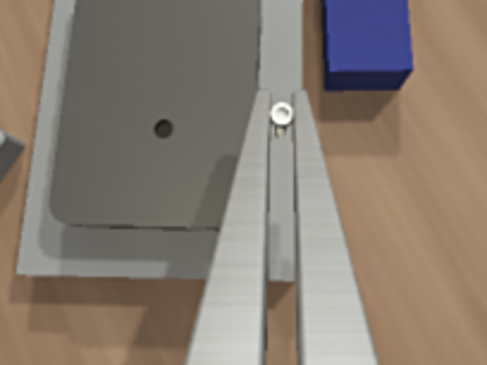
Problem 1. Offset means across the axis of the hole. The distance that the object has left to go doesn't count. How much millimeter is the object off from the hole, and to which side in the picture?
25.9 mm to the right

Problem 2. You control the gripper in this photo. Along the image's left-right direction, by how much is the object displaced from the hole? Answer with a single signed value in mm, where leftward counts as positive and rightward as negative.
-25.9 mm

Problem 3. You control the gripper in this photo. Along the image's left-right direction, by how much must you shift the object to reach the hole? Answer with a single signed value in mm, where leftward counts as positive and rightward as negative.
+25.9 mm

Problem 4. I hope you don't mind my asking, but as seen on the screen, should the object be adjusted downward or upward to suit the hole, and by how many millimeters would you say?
Upward, 1.8 mm
